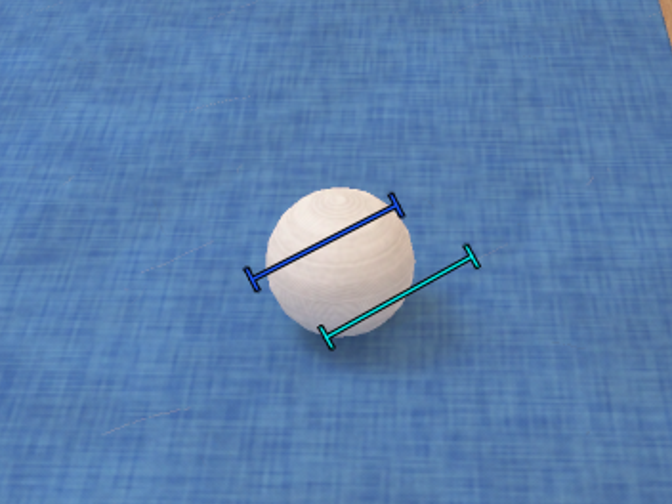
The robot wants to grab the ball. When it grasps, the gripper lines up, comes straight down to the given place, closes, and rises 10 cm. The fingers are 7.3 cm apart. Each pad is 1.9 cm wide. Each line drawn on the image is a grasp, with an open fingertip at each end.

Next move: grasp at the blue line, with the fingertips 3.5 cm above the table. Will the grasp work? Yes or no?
Yes
